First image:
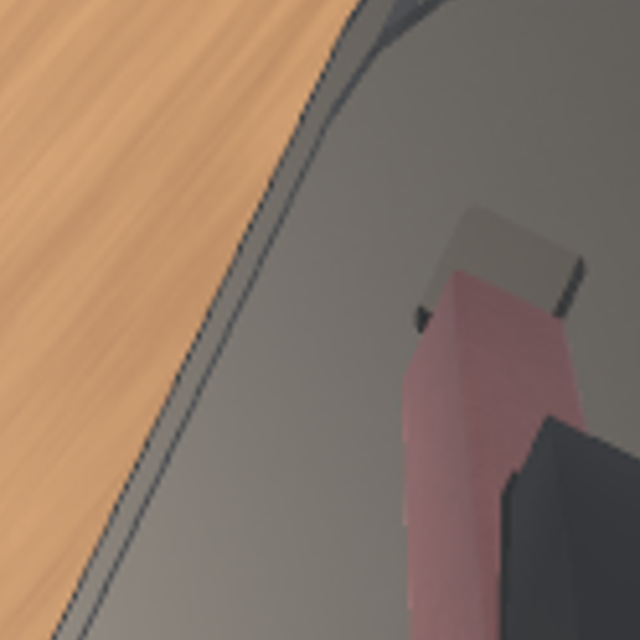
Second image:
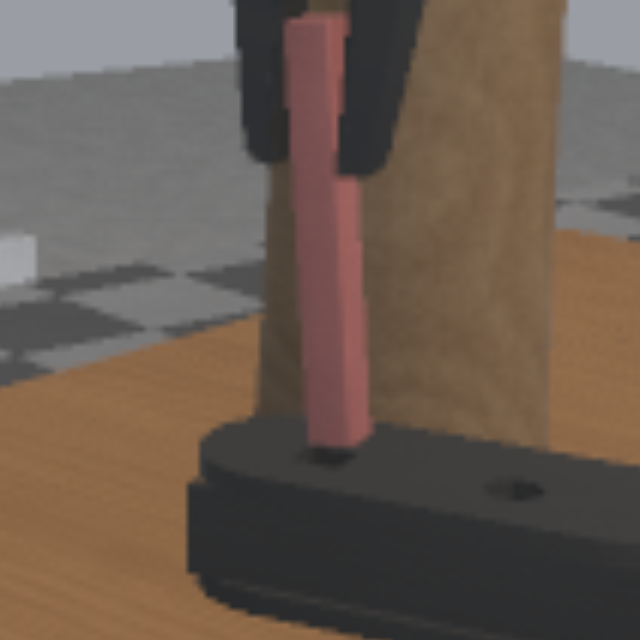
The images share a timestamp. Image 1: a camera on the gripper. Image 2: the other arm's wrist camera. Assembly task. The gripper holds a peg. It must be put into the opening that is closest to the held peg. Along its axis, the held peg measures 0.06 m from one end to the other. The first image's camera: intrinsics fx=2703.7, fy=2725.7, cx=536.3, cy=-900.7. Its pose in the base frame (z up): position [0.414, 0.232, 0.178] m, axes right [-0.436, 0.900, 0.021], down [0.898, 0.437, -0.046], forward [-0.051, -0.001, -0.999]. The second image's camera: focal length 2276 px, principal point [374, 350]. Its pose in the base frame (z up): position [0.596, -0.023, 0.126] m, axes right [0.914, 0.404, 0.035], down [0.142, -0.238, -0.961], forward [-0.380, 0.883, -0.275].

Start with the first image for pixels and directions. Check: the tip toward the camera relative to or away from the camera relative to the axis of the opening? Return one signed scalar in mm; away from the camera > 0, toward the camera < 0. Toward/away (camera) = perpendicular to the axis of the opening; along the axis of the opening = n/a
2.1
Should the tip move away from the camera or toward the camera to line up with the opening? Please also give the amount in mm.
toward, 2.1 mm
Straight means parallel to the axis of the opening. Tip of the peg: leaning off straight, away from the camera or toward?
Away
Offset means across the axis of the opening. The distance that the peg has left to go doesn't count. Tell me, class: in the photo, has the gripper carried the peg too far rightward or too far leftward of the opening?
It has carried it too far leftward.
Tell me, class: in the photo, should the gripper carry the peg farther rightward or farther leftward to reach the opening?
It should carry it farther rightward.
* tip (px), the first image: [483, 355]
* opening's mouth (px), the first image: [500, 294]
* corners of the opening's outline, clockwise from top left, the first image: [468, 200], [591, 260], [531, 388], [408, 327]
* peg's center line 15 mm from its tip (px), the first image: [495, 454]
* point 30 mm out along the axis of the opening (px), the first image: [505, 552]
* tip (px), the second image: [339, 438]
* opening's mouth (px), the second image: [323, 456]
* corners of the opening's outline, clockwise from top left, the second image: [287, 459], [310, 444], [359, 453], [337, 468]
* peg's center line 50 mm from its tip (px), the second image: [320, 90]
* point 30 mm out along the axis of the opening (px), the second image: [329, 253]
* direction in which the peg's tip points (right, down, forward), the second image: [0.05, 0.97, 0.24]
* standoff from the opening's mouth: 3.1 mm
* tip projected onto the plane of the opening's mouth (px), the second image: [338, 459]
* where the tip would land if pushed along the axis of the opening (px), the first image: [483, 332]
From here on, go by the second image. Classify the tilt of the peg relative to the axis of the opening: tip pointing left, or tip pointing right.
right
